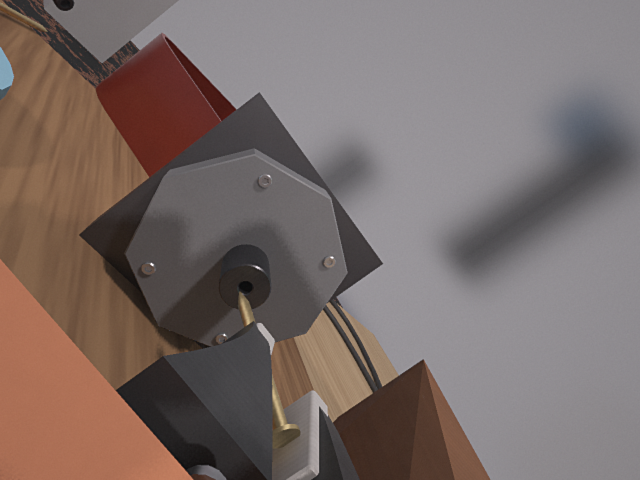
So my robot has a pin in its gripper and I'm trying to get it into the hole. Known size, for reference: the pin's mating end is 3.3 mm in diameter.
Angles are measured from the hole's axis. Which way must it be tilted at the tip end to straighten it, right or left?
right

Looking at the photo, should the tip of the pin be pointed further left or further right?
It should be pointed further right.

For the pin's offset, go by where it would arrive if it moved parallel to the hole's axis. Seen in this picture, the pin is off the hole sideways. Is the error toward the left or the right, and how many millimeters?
Toward the left, 1.6 mm

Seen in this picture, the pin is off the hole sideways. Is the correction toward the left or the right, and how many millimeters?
Toward the right, 1.6 mm

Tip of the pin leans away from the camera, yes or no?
No

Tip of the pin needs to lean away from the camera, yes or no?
Yes

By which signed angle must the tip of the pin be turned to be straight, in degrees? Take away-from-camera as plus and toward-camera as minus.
+15°

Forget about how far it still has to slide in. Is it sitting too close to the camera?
Yes
